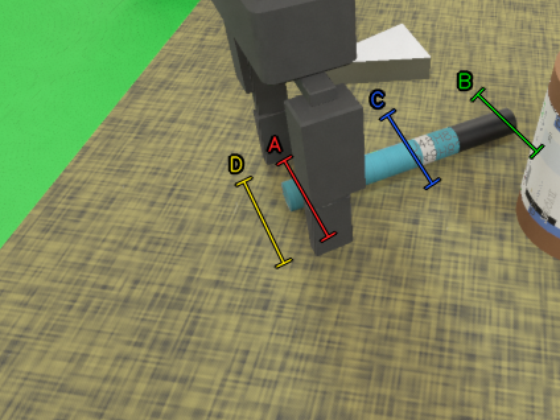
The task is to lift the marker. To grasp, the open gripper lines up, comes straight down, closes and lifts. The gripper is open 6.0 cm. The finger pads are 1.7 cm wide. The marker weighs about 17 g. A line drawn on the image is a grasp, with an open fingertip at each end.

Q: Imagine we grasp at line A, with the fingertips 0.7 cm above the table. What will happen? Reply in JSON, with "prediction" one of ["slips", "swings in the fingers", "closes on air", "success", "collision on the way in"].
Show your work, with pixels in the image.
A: Open fingertips: [284, 160] and [328, 236]
Way in: clear.
The fingers overlap it by 0.9 cm from their tips.
Width at the pads: 1.5 cm
Once gripped, the pads press on it head-on.
Weight: about 17 g
Center of mass: [406, 155], 6.2 cm horizontally from the middle of where it's gripped
The pads can hold that.
Answer: {"prediction": "success"}
